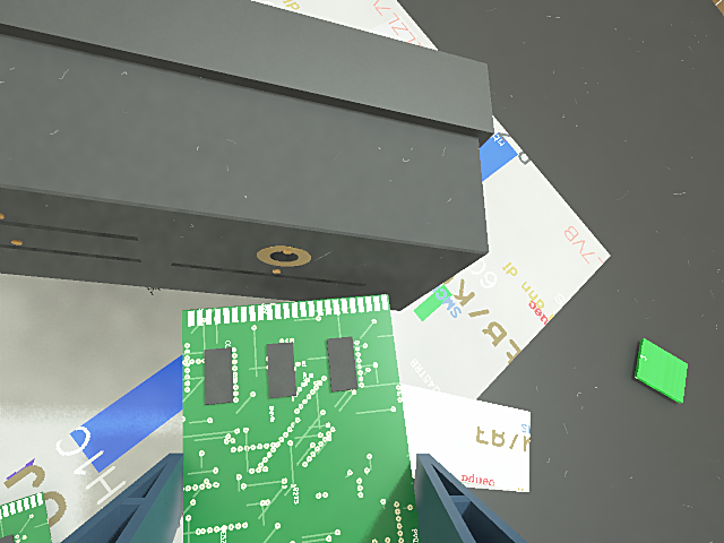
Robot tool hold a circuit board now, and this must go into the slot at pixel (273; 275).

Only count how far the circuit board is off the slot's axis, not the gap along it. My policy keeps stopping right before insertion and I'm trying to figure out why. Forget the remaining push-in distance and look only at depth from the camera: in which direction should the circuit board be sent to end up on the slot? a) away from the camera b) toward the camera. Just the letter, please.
a

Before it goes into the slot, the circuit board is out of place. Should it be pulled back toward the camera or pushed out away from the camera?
Pushed out

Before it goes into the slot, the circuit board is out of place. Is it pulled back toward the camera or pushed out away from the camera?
Pulled back

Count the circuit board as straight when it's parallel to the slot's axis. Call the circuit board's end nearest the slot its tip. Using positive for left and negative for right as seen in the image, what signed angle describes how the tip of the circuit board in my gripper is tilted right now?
7°

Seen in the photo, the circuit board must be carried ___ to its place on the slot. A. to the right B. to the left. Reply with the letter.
B

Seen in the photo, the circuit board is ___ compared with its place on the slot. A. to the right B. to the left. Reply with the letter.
A

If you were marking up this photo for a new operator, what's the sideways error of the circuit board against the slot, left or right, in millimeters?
Right, 3.9 mm
